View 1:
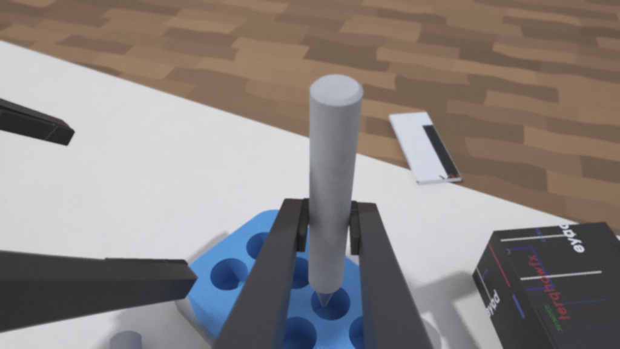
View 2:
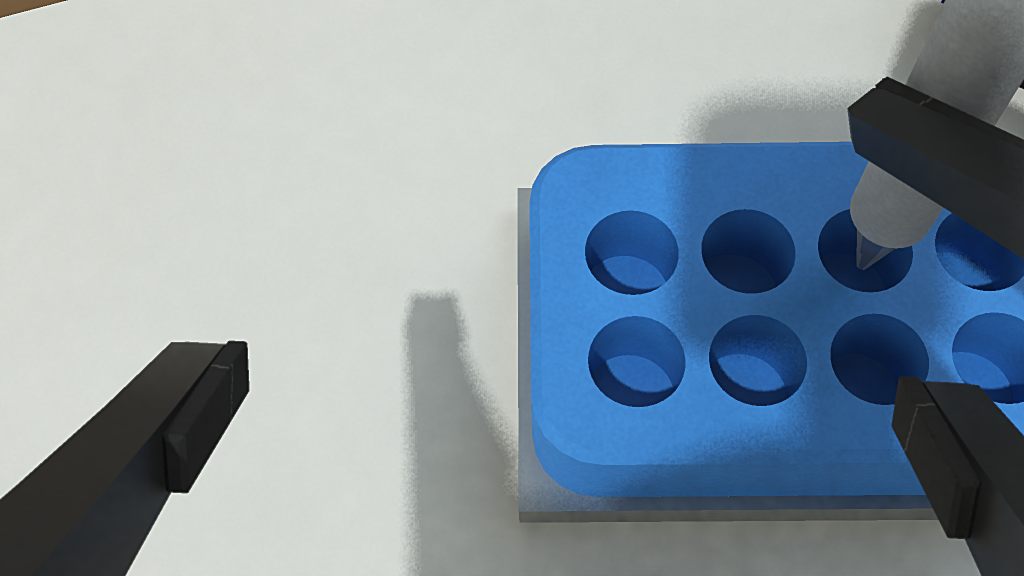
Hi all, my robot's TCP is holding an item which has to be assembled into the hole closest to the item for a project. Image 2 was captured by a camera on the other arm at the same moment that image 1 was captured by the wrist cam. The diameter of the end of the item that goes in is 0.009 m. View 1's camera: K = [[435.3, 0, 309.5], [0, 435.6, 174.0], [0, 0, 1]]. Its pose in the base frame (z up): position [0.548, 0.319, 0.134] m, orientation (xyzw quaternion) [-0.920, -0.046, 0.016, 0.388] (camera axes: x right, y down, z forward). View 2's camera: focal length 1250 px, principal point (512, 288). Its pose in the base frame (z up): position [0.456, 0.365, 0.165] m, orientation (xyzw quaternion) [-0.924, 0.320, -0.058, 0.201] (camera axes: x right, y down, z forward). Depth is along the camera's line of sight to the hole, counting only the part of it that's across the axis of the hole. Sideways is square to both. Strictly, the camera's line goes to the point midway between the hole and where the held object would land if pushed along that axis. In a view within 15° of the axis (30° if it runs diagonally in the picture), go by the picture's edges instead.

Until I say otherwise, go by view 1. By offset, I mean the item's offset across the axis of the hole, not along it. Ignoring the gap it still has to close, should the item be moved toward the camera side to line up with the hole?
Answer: No
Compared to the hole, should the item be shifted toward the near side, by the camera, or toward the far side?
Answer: Toward the far side, 1.6 mm.
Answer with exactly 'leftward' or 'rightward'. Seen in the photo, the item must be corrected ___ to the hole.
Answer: rightward
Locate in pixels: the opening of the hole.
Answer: (330, 301)
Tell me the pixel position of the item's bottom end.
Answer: (324, 304)
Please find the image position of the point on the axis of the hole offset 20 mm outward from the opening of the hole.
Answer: (332, 271)
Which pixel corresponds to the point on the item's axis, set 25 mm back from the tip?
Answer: (326, 265)
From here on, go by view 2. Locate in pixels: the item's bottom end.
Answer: (862, 264)
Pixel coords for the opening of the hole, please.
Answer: (865, 249)
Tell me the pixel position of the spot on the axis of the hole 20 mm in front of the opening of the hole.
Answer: (899, 187)
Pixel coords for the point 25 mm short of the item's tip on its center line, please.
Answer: (905, 185)
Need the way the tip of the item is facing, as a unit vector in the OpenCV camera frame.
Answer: [0.02, 0.41, 0.91]
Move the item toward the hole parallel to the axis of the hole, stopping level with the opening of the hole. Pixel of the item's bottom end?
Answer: (862, 264)
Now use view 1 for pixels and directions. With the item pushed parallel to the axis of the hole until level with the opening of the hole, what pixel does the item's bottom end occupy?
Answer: (324, 305)
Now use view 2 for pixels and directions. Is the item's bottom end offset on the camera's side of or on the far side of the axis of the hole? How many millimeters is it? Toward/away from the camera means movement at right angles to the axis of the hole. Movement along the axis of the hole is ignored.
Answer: 2.7 mm to the camera's side
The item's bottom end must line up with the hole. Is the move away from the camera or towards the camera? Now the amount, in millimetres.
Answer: 2.7 mm away
